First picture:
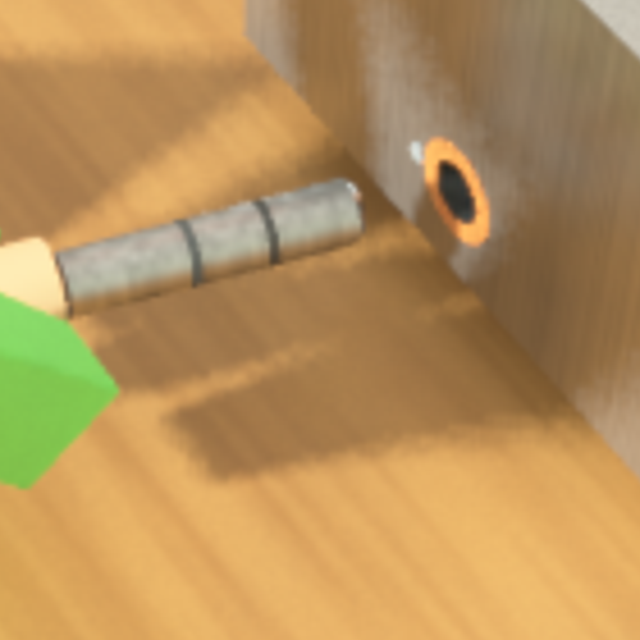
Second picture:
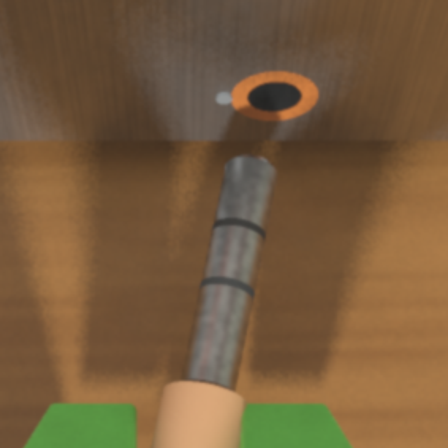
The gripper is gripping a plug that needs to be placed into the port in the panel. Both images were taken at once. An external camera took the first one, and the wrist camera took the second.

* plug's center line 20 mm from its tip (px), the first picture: (155, 261)
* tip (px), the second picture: (252, 164)
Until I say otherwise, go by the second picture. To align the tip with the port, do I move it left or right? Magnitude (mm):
2.8 mm right
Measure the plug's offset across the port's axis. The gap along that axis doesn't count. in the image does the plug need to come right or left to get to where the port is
right
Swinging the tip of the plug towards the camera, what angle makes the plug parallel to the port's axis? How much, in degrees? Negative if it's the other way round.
1
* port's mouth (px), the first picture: (456, 192)
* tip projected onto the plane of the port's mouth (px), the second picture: (251, 96)
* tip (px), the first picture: (357, 209)
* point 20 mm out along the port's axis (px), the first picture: (277, 273)
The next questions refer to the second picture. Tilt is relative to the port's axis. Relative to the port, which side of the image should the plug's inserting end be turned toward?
Left
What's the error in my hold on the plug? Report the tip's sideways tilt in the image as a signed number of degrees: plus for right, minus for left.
11°
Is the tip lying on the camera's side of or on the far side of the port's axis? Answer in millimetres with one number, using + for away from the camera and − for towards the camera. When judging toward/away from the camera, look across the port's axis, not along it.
-0.4
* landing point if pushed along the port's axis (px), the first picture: (439, 172)
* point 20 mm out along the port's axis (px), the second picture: (278, 246)
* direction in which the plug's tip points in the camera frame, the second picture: [0.19, -0.93, 0.30]
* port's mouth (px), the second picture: (274, 96)
